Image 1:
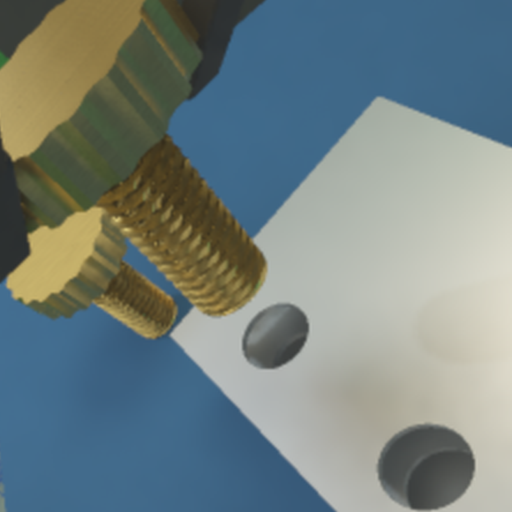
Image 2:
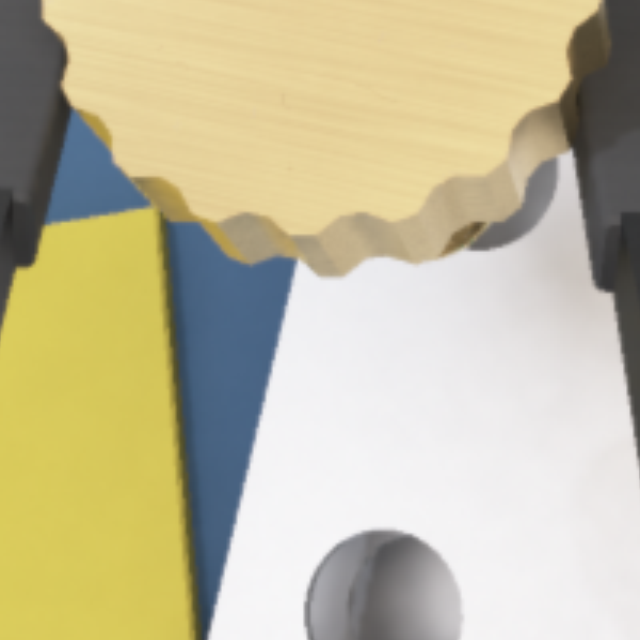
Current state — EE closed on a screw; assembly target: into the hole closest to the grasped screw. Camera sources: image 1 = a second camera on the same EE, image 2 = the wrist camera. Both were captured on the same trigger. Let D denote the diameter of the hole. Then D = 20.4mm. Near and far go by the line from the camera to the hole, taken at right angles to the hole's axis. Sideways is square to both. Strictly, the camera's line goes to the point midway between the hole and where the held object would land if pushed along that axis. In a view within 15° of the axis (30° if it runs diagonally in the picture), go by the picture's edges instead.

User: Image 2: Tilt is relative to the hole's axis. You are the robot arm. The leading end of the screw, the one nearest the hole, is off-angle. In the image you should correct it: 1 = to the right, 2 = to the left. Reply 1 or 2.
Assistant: 1
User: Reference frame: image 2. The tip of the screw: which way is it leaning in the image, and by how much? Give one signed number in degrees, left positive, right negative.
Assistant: 6°
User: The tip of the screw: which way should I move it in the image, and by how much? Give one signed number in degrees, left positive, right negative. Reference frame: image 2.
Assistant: -6°
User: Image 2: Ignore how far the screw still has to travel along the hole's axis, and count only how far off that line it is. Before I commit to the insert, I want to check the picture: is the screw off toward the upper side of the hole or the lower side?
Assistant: It's off toward the lower side in the picture.
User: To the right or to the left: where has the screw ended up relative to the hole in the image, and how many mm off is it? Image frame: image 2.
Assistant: To the right, 1 mm
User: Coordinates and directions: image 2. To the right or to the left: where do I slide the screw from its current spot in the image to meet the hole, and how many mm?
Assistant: To the left, 1 mm
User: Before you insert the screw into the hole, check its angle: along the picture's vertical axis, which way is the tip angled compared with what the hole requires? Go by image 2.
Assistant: Down
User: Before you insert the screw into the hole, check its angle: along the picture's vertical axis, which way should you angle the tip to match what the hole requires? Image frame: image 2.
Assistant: Up
